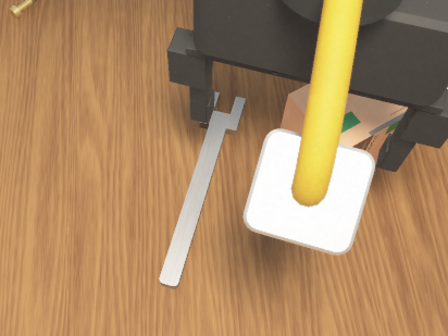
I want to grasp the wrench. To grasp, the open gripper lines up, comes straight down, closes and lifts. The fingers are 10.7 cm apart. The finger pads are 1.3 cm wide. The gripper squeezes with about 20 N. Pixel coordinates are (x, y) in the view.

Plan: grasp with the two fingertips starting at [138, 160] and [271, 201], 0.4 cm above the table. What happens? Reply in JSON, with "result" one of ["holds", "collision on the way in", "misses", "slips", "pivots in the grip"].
{"result": "holds"}
